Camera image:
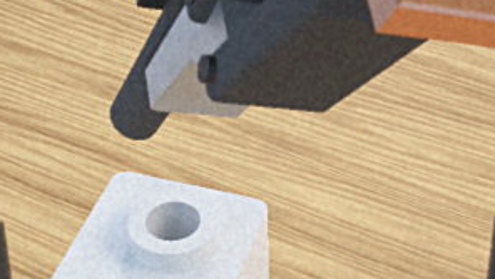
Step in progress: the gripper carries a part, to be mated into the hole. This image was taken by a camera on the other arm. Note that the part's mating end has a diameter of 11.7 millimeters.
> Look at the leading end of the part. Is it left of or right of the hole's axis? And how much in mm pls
left, 6 mm
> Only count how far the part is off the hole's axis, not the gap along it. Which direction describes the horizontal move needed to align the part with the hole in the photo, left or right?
Right
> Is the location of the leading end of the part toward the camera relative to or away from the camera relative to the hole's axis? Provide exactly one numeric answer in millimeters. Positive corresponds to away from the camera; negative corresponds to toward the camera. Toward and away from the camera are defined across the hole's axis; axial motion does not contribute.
7
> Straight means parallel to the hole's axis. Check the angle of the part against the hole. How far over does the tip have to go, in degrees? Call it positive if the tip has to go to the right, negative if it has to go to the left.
+23°
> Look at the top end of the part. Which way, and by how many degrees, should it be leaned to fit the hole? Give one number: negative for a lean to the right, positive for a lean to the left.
+23°
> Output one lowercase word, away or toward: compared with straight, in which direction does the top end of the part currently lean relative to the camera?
toward
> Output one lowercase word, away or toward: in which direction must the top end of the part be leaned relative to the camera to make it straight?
away
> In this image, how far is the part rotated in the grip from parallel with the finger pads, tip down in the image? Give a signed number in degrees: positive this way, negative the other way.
0
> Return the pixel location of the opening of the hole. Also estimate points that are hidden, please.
[173, 220]
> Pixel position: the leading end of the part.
[134, 118]
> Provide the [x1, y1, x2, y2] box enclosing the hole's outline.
[145, 201, 200, 240]
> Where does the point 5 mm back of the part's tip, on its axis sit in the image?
[142, 105]
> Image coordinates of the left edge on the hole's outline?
[145, 224]
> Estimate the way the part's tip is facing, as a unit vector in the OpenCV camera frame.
[-0.39, 0.47, 0.79]
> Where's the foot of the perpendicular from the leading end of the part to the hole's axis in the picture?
[164, 136]
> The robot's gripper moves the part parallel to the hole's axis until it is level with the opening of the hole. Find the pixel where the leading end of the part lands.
[144, 202]
